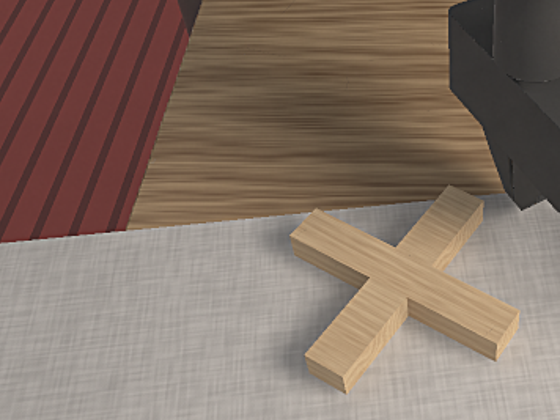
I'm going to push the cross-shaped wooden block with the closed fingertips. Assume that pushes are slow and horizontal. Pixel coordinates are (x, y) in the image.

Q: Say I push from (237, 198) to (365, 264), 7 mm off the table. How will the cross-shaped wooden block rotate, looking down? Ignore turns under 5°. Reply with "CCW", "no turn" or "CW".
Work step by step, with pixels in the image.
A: In the image, it goes mostly right.
The center of mass is at (401, 281).
The push's line passes through the center of mass.
Pushing right, through the center of mass, slides it with almost no turn.
Answer: no turn
